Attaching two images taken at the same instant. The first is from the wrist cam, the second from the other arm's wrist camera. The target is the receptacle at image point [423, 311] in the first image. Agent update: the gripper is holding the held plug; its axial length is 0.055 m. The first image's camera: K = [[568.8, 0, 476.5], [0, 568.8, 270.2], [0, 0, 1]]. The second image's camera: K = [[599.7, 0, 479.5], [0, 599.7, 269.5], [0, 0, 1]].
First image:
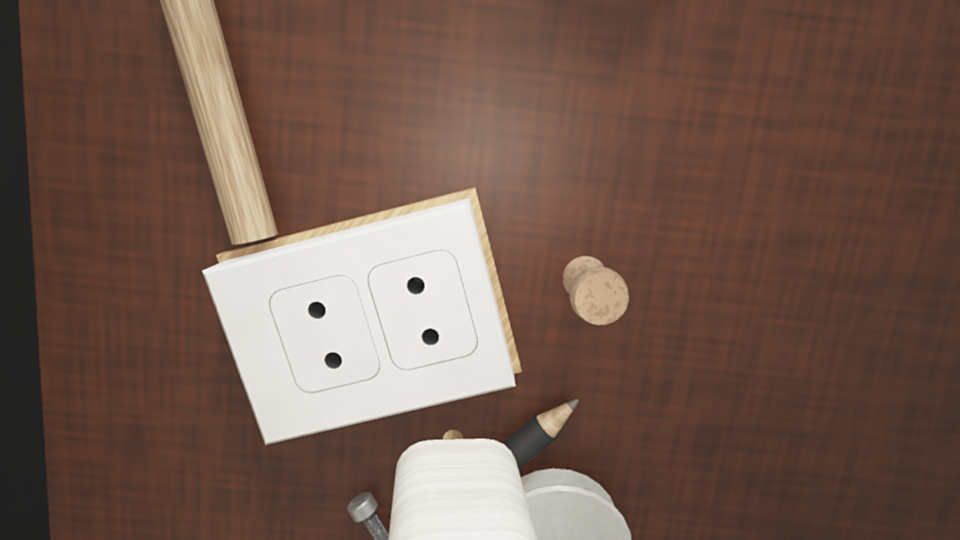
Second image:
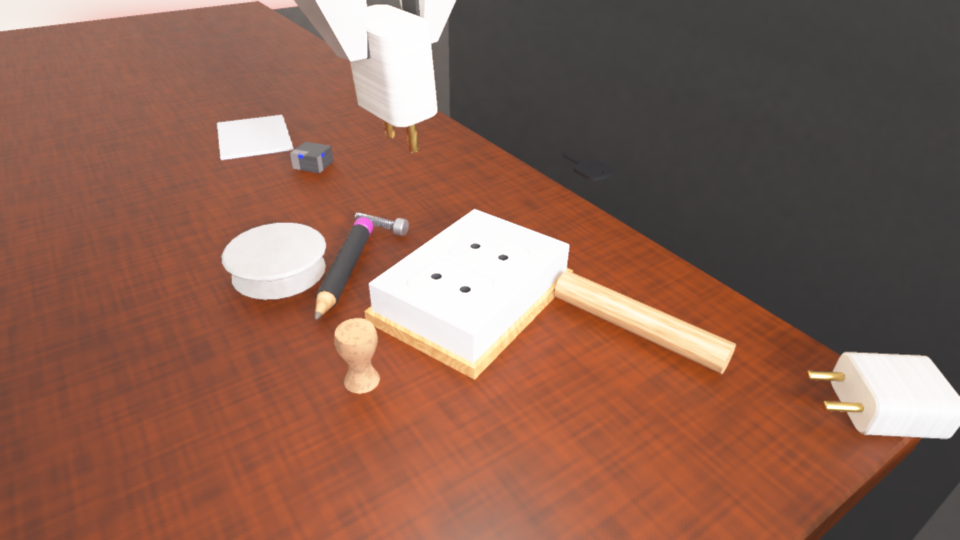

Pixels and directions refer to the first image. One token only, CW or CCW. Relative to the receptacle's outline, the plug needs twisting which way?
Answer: CCW
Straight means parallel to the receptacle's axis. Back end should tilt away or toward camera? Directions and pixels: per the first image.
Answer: away
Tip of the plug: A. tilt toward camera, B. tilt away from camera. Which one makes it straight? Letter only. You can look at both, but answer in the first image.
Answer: A
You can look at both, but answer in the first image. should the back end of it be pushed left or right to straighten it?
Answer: left
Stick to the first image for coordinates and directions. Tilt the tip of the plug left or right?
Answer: Right
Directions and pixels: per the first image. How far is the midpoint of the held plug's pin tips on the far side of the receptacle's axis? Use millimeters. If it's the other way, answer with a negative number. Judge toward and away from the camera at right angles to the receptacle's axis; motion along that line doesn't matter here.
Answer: +12.5
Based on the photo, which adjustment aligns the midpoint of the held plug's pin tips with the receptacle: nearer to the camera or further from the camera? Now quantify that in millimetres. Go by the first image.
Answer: 12.5 mm nearer
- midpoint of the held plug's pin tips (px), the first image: x=452, y=477
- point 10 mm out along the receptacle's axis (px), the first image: x=420, y=320
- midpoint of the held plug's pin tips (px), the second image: x=402, y=143
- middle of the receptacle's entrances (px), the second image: x=450, y=282
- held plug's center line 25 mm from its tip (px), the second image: x=394, y=90
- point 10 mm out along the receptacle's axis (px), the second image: x=450, y=267
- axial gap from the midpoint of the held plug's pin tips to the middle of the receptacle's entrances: 76.6 mm
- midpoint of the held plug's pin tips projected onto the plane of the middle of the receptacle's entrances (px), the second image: x=411, y=278
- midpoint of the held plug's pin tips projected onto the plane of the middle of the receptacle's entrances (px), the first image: x=463, y=354
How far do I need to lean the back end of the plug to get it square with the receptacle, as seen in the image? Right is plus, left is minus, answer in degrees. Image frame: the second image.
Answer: 4°
